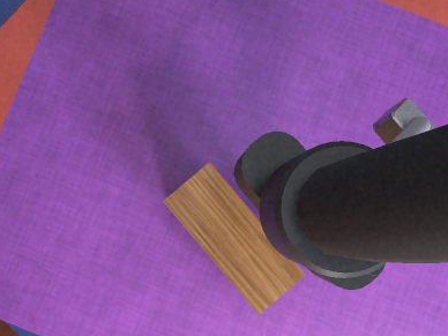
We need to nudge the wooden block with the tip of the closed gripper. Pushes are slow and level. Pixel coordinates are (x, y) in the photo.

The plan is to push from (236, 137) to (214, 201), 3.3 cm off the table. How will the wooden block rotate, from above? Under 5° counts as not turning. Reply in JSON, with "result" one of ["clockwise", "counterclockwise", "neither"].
{"result": "counterclockwise"}
